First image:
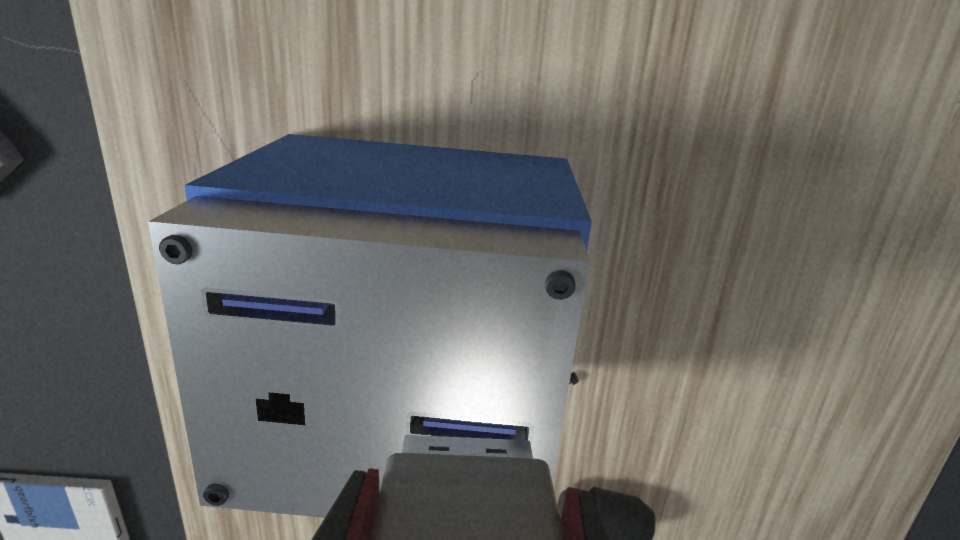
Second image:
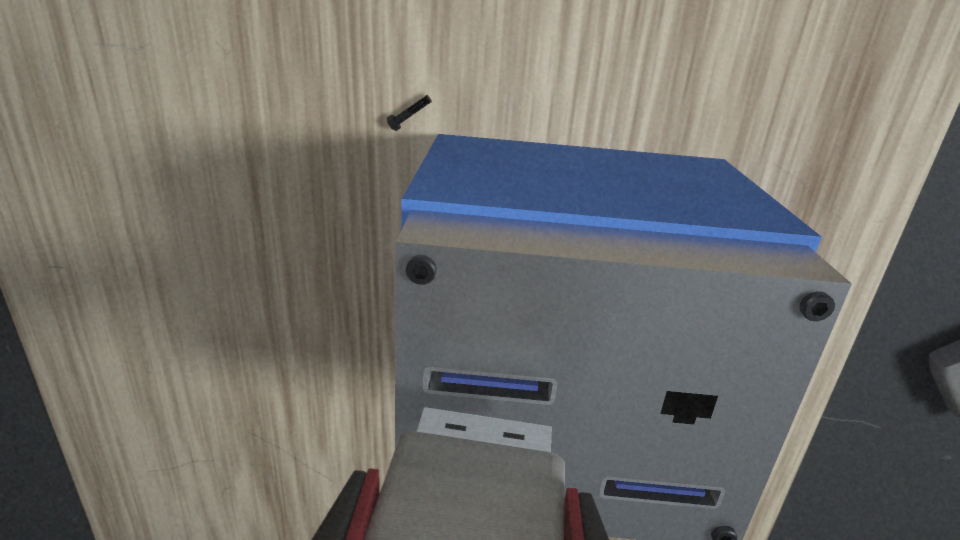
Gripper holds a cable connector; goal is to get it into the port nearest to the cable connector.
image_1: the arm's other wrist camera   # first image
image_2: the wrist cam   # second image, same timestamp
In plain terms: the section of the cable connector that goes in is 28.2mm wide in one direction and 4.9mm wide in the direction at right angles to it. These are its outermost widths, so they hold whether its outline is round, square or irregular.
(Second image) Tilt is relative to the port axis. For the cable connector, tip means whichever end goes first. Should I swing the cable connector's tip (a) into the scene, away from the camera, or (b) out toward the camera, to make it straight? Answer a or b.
a

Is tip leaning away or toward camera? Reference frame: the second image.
toward

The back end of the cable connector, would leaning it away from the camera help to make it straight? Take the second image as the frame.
No

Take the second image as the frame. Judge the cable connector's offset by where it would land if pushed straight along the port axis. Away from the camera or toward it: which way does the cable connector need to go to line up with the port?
toward

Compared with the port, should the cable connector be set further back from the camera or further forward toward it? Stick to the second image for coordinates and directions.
Further forward

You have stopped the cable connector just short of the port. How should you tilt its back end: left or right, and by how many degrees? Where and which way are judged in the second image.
Right, 5°
